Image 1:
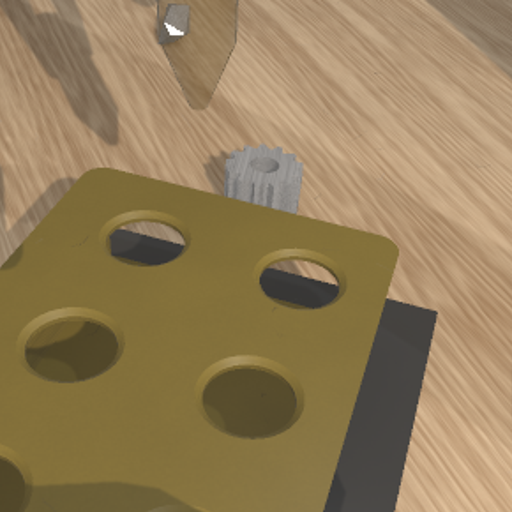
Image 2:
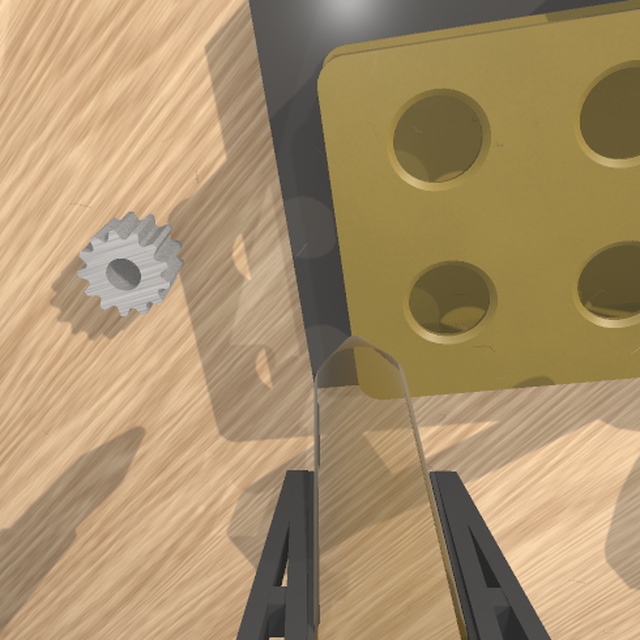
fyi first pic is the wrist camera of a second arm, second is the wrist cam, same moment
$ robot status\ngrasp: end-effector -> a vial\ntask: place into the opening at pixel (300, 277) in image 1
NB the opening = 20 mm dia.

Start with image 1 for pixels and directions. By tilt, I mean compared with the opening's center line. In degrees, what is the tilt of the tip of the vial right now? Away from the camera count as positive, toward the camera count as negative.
+3°
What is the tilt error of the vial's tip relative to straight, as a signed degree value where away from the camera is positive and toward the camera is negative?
+3°
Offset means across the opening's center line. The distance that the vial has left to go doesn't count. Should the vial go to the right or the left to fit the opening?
It should go to the right.
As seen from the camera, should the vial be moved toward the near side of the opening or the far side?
near
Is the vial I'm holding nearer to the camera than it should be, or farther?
It's farther than it should be.
